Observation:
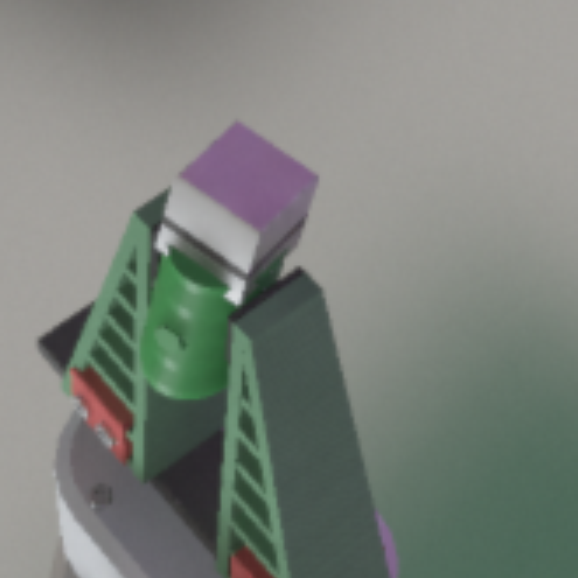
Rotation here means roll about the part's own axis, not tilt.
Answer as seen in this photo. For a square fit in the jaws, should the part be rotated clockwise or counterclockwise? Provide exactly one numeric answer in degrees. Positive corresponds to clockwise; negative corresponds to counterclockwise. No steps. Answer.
14
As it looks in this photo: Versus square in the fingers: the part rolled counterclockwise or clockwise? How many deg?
14 degrees counterclockwise
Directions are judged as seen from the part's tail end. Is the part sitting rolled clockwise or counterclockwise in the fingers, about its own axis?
clockwise
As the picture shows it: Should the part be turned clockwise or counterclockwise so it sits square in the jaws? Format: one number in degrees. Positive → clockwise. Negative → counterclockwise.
14
